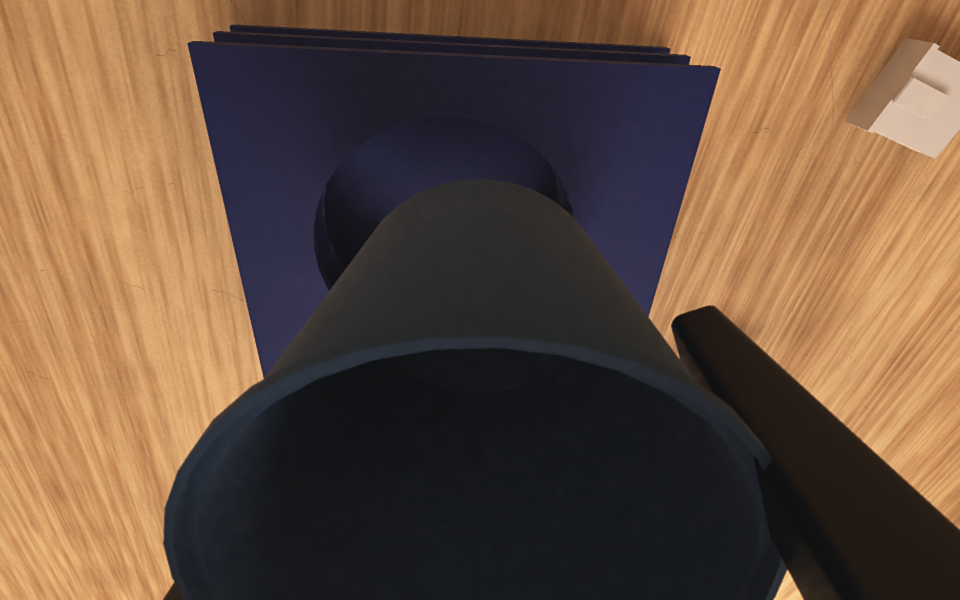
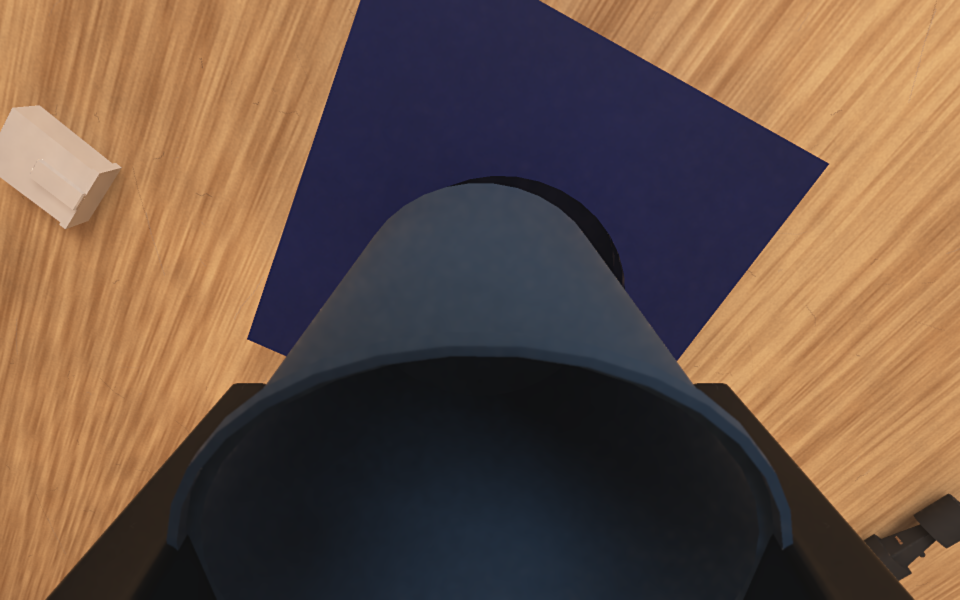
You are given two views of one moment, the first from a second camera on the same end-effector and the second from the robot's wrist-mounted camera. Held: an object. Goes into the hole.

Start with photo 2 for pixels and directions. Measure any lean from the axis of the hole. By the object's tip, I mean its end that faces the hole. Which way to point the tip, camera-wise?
Away from the camera.
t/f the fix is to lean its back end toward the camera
true
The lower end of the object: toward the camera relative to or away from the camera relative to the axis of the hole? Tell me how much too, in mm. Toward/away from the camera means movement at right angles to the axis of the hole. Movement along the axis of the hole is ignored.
toward, 5.8 mm
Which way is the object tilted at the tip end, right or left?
Left
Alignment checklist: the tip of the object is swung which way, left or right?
left
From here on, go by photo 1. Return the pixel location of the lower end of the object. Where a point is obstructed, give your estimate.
(479, 298)
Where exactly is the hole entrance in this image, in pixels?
(447, 249)
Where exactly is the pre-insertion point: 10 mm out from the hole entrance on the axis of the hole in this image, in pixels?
(449, 270)
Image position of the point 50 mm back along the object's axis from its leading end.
(478, 483)
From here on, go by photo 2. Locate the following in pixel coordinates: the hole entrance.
(499, 299)
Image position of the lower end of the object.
(479, 302)
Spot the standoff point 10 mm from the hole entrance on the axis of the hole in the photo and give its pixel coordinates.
(498, 317)
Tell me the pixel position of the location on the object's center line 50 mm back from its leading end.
(479, 487)
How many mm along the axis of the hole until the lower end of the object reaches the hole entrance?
15.4 mm
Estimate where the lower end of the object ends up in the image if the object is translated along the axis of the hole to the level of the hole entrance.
(484, 276)
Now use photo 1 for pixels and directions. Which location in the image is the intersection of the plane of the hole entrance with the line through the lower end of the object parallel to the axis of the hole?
(473, 263)
